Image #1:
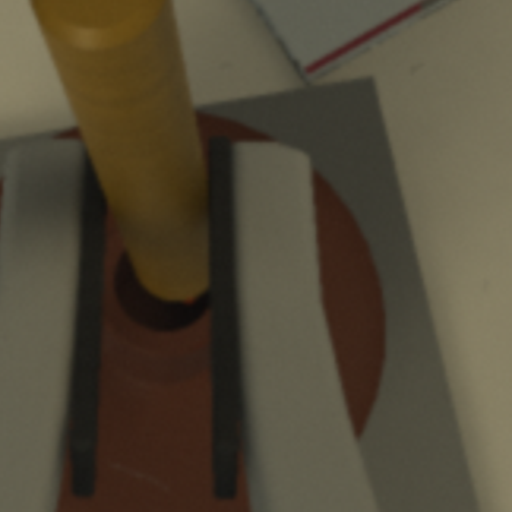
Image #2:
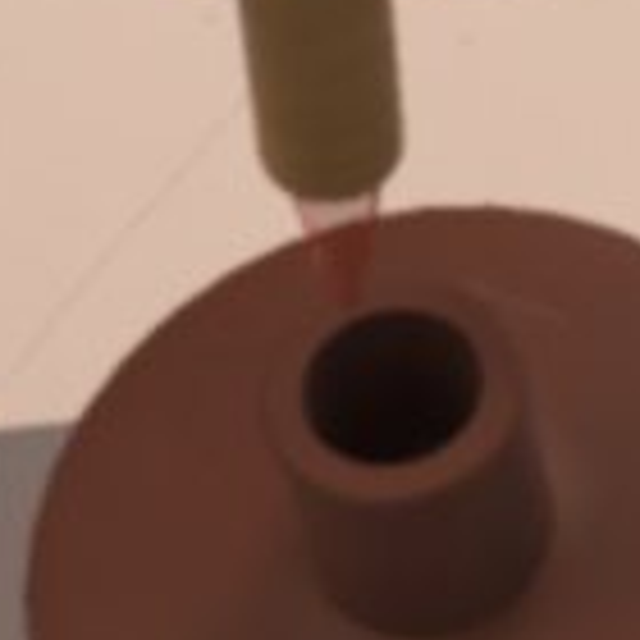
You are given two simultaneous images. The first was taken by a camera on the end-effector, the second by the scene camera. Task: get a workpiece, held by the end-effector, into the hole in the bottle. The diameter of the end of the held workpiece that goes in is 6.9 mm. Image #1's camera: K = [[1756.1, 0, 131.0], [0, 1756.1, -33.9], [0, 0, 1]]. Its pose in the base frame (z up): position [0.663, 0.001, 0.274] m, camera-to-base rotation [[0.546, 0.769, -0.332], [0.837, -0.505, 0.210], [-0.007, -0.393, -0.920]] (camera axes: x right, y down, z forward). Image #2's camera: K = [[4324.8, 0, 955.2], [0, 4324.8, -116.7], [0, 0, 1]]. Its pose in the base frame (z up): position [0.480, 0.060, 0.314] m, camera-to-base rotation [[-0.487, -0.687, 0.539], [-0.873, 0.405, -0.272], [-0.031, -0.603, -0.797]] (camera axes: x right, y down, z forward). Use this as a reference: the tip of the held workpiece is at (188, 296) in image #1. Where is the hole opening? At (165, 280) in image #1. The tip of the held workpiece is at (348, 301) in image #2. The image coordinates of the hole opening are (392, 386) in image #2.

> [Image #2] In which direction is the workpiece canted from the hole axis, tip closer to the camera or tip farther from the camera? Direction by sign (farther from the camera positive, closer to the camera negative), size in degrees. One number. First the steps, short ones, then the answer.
If it were straight, the workpiece would be seen about 33° from end-on
It's seen about 32° from end-on
Its top leans 33 - 32 = 1° closer to the camera, so its tip points farther from the camera
Answer: 1
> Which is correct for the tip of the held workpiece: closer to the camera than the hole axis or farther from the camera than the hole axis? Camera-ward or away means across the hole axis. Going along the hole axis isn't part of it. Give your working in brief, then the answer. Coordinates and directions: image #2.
Image #2: tip at (348, 301), hole at (392, 386)
Image #1: tip at (188, 296), hole at (165, 280)
Let g be the gap along the axis, d the offset away from image #2's camera, and s the offset to the right in image #2
s ≈ -1.3 mm
In image #2 it looks 6.0 mm out along the axis: 0.53 g + 0.85 d = 6.0
In image #1 it looks -1.6 mm out along the axis: 0.23 g - 0.89 d - 0.4 s = -1.6
Solving: g = 5.3 mm, d = 3.8 mm
Answer: Farther
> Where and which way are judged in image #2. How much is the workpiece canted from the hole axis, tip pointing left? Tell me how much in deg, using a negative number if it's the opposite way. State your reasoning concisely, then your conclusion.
Tip at (348, 301)
30 mm back along its center line: (318, 31)
If it were straight, that would be at (274, 30)
The difference has a component of 42.3 px right
At about 17.38 px/mm, that's 42.3 / 17.38 = 2.4 mm
Its top leans asin(2.4 / 30) = 5° that way, so its tip points left
Answer: 5
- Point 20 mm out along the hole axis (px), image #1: (167, 236)
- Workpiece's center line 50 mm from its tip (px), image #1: (151, 168)
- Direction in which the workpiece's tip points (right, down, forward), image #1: [0.09, 0.39, 0.92]
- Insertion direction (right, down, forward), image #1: [0.01, 0.39, 0.92]
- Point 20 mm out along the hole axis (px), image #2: (347, 218)
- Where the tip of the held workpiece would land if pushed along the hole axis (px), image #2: (360, 345)
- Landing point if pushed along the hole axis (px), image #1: (187, 306)
